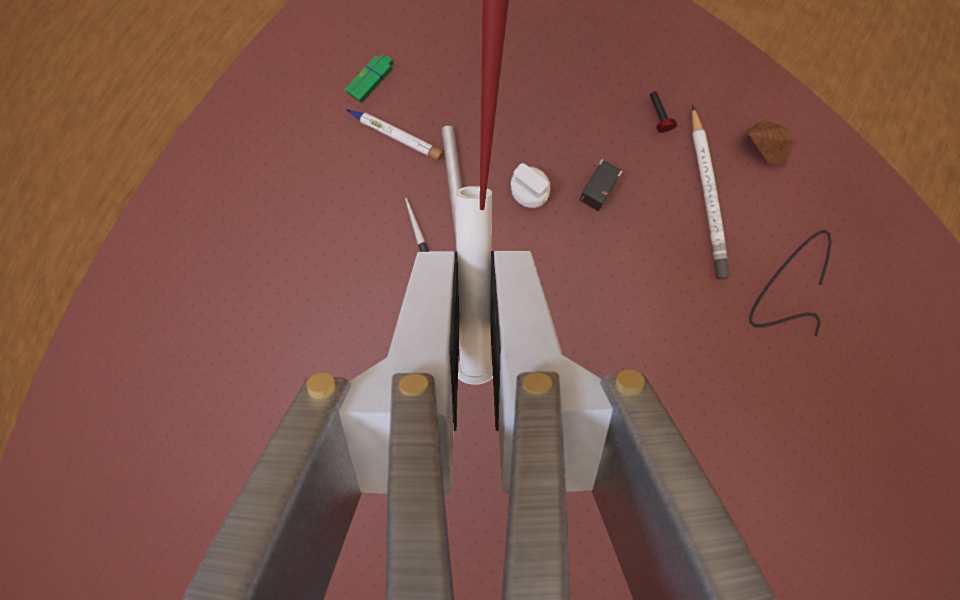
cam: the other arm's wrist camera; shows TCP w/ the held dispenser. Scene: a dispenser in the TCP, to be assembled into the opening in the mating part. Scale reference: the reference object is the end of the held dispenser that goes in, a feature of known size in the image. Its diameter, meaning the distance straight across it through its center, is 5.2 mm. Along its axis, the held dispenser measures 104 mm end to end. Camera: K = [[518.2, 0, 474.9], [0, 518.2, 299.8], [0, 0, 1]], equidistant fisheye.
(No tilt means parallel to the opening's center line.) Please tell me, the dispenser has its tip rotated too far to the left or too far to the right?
Too far to the left.
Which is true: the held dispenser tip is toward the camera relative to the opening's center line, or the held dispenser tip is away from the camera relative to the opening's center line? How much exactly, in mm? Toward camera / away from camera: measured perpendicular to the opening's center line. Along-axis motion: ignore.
Toward, 11 mm
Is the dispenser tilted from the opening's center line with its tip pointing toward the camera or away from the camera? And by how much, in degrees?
Away, 6 degrees
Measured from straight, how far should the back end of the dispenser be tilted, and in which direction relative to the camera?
6°, away from the camera
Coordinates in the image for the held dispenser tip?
x=481, y=209
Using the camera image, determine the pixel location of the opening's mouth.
x=473, y=192
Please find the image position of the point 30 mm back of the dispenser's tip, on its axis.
x=491, y=67
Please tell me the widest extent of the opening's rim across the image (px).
26 px
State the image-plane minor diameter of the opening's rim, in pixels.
9 px
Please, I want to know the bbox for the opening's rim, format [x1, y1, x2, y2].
[460, 188, 486, 197]
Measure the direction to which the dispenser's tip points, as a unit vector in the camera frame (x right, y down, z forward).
[-0.05, 0.78, 0.62]
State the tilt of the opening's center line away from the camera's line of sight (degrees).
70 degrees
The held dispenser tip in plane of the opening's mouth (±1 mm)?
Yes
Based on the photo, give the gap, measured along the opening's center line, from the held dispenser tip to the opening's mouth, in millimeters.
0 mm
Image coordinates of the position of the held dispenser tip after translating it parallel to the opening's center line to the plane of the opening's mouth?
x=482, y=211
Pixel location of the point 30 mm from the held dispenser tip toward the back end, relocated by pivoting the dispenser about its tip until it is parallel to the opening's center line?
x=481, y=63
